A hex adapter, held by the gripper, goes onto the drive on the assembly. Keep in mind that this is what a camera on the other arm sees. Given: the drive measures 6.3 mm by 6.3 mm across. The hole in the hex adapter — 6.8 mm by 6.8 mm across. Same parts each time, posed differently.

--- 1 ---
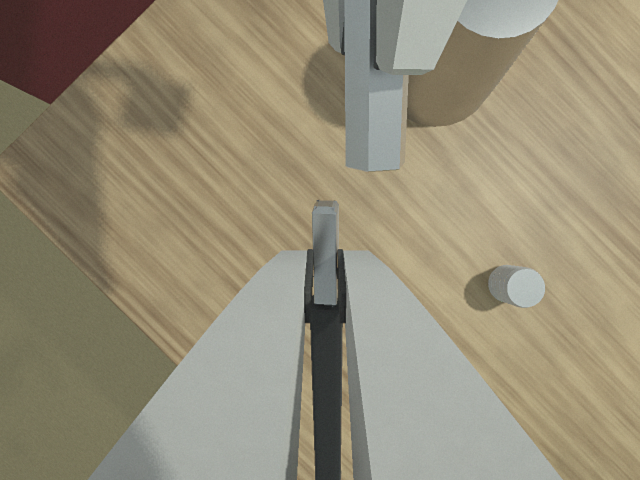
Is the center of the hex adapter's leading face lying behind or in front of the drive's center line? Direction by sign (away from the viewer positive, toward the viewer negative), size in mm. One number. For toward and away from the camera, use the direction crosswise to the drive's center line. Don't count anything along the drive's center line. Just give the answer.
-3.4

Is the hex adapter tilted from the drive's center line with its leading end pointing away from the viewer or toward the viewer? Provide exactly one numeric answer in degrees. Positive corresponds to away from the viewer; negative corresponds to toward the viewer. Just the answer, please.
-7

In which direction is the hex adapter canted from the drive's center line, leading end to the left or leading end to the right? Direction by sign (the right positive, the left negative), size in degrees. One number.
1

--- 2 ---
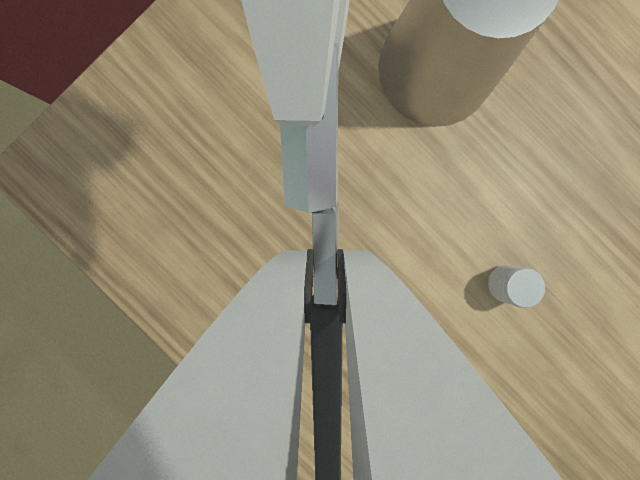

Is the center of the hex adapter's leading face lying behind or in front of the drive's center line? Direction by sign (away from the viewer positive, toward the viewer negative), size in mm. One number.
-2.0

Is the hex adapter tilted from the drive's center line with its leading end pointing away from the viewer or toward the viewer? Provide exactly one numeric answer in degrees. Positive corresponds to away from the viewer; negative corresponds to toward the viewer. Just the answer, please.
0

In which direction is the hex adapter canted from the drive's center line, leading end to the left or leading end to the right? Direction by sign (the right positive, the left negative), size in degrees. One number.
0

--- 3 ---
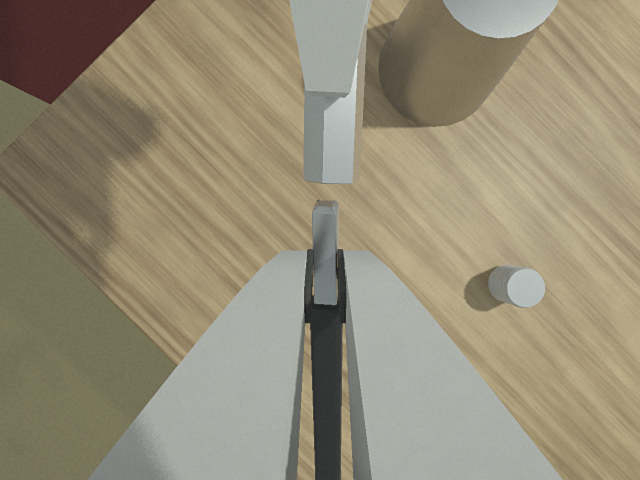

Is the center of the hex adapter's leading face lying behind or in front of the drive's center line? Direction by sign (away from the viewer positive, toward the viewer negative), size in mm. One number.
-0.1

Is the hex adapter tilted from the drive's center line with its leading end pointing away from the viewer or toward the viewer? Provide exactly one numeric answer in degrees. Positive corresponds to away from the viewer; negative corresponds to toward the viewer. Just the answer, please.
-15

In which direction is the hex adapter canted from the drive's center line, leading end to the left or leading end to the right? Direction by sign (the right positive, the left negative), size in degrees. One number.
-2

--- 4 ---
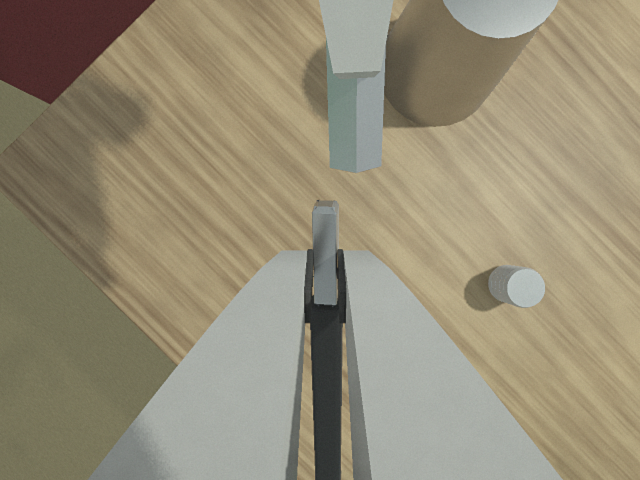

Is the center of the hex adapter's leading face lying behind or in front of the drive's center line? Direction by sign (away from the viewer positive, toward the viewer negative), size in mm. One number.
2.8

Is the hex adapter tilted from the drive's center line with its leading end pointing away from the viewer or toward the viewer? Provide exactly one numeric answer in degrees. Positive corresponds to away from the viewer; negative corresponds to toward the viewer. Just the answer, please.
3

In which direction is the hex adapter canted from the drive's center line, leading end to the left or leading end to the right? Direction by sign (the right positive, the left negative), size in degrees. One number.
1

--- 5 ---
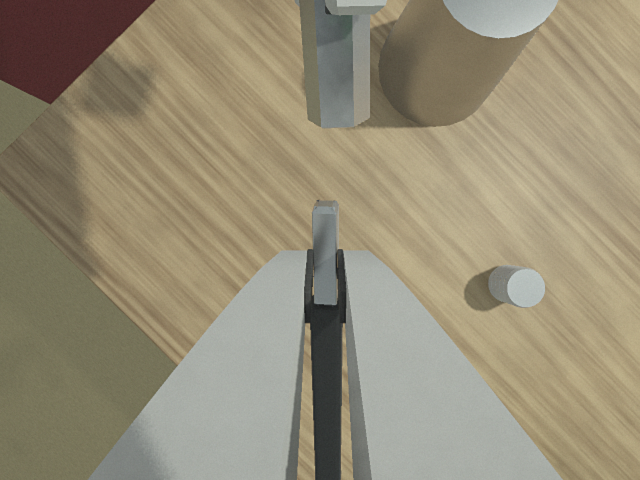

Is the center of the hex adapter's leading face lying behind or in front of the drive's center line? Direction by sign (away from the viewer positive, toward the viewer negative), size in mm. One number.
-0.2

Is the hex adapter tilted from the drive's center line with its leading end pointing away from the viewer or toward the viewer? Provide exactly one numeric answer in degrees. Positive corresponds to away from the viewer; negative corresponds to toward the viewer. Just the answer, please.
3

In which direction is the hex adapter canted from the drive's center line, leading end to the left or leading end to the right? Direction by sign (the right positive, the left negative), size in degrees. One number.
2

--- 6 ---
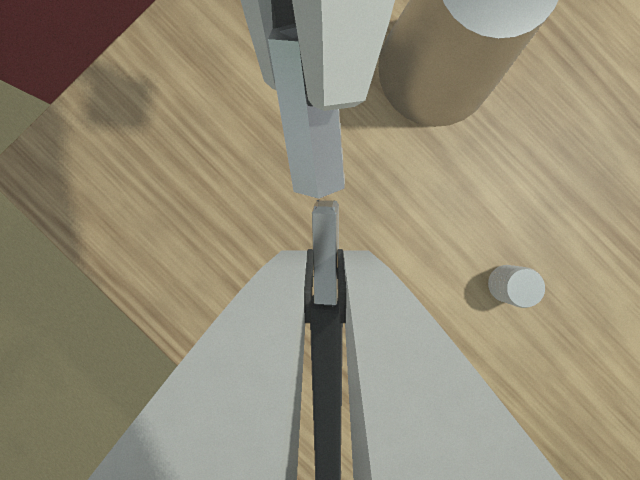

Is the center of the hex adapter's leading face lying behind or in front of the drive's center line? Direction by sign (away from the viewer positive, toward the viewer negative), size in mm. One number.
0.4

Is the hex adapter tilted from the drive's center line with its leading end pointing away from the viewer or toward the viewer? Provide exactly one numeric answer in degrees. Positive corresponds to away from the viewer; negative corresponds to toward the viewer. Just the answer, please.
10

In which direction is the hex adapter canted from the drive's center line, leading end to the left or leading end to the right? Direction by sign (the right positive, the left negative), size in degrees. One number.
5

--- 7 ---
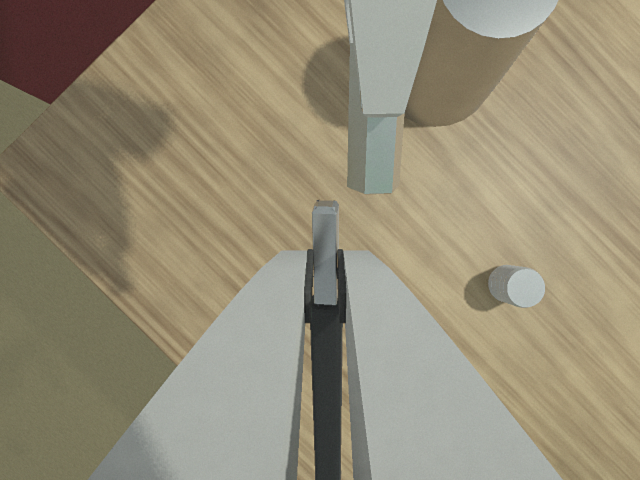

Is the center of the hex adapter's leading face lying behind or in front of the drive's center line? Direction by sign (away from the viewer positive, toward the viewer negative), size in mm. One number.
9.1

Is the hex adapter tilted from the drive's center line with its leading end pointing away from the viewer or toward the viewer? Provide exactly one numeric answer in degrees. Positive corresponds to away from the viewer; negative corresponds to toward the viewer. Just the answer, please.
-5

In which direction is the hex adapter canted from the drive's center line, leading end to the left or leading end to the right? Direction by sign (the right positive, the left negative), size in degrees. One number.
0

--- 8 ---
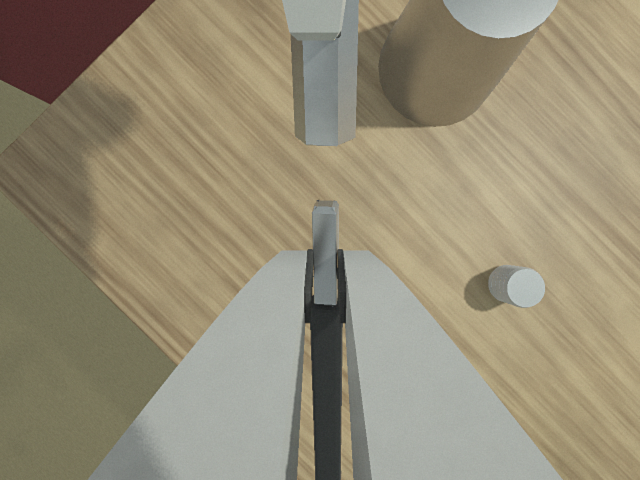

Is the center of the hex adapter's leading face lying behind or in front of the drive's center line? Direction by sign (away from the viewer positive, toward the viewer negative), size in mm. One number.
0.0

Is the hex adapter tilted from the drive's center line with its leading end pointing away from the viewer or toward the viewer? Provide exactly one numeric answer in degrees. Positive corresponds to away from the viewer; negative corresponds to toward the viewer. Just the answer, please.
0

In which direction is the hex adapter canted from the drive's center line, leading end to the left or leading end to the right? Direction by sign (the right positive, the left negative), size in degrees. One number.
0
